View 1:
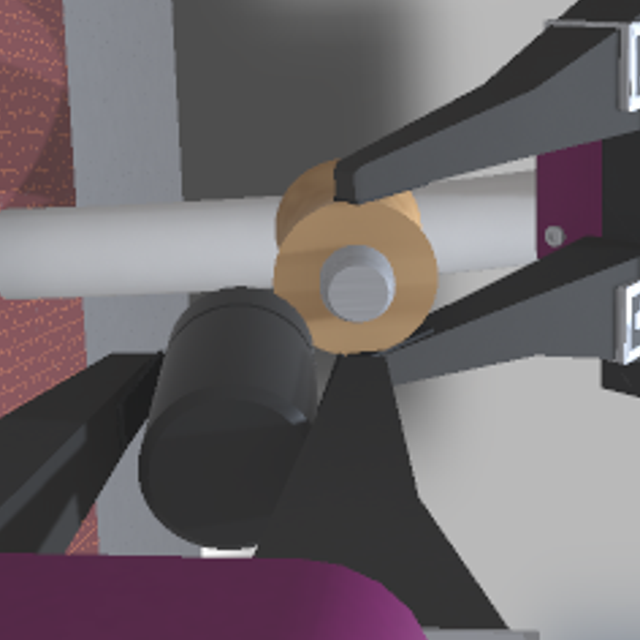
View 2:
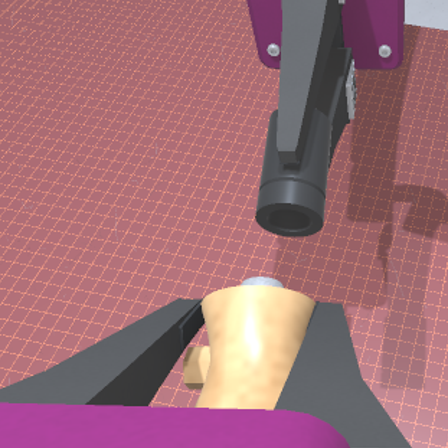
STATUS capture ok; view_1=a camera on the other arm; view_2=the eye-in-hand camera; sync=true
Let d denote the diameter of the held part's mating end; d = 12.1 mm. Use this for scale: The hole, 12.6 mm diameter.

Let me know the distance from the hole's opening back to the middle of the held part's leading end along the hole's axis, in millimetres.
28.2 mm

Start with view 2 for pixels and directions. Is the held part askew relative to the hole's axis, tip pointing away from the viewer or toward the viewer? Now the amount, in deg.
away, 1.3°

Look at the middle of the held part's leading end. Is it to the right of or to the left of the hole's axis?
left

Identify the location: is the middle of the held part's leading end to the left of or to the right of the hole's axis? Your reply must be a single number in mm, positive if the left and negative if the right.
4.9

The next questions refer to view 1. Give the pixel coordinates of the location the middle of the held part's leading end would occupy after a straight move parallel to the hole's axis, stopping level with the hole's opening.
(371, 355)

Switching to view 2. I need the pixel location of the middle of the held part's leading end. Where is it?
(262, 285)

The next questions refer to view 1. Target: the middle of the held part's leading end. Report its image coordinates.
(358, 293)

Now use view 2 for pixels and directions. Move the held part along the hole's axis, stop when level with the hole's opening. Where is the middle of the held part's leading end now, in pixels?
(275, 187)

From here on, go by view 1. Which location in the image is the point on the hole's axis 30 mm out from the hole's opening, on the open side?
(247, 288)

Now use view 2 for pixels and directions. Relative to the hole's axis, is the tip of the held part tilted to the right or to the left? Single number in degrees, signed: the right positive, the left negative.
-3.1

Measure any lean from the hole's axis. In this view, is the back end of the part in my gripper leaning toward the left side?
No

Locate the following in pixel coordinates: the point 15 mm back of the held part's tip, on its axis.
(258, 344)

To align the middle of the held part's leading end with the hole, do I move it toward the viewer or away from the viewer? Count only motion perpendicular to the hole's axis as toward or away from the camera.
away

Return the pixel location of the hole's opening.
(289, 220)

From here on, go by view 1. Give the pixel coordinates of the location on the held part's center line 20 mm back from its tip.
(352, 252)

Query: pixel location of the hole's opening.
(241, 355)

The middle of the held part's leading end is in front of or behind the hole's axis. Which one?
behind

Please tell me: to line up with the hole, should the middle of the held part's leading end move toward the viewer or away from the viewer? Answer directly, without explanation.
toward

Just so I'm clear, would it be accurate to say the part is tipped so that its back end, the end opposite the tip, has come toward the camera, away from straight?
Yes
